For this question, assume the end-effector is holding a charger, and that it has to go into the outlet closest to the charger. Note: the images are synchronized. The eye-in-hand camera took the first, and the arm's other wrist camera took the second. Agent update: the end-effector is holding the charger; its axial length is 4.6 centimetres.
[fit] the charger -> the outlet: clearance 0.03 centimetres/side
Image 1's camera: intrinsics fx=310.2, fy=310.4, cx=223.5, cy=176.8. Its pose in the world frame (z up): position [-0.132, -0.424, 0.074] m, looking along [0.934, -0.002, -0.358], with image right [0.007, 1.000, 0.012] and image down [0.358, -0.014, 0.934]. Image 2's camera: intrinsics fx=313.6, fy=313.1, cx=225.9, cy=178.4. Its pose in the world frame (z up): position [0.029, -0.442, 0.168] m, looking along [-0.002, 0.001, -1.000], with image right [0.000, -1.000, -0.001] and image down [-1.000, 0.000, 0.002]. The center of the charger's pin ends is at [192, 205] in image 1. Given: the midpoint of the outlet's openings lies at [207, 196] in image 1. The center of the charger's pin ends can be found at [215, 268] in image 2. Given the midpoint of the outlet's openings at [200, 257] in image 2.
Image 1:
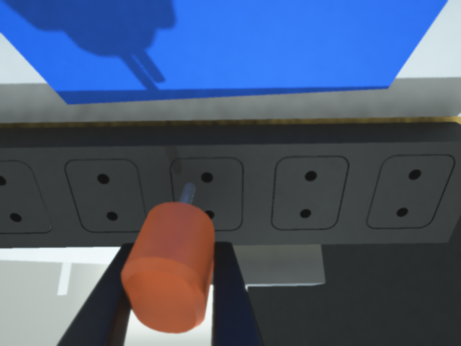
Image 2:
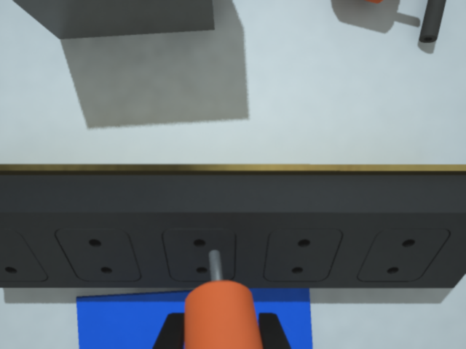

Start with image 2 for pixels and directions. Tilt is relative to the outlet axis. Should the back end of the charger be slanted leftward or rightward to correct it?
It should be slanted leftward.
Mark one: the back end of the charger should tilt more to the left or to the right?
left
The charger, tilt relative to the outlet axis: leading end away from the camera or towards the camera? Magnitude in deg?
Away, 5°
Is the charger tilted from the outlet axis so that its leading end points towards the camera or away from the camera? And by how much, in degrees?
Away, 5°
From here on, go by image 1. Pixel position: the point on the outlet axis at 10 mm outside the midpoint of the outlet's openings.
[206, 210]
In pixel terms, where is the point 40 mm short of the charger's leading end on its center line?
[167, 288]
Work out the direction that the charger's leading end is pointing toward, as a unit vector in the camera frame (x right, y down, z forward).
[0.10, -0.56, 0.82]
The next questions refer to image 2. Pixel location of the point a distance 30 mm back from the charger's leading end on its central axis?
[222, 340]
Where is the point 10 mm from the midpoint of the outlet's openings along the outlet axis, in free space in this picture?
[199, 277]
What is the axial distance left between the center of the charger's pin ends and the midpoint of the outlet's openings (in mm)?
6 mm
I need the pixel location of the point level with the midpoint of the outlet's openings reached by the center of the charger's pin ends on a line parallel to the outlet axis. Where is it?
[215, 257]
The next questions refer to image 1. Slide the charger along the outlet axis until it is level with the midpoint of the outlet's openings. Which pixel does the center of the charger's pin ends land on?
[193, 197]
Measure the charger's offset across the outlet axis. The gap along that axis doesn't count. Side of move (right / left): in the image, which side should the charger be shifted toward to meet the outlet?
Right
